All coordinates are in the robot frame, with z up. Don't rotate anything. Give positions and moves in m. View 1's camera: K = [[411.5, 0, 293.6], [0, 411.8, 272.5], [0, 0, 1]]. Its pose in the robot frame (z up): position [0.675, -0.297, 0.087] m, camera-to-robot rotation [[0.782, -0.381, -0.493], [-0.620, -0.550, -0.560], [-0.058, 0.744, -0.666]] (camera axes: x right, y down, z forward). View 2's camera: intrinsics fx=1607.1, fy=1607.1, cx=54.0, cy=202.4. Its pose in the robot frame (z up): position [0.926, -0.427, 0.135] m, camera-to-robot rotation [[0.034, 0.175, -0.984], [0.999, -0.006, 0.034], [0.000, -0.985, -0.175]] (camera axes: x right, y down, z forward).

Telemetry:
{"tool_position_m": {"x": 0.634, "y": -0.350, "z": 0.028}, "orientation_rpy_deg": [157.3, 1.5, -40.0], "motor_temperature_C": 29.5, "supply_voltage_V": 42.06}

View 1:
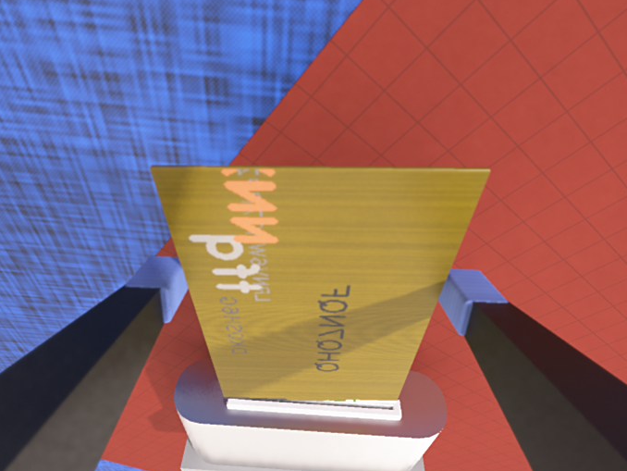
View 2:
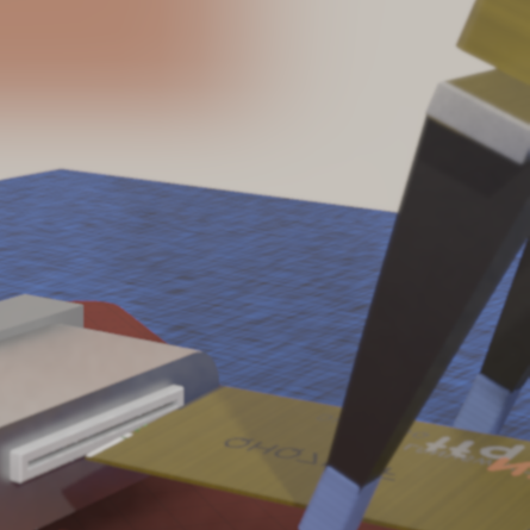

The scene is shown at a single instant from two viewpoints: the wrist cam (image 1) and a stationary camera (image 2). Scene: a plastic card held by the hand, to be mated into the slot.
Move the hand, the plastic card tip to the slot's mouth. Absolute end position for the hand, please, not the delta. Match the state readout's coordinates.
{"x": 0.628, "y": -0.360, "z": 0.024}
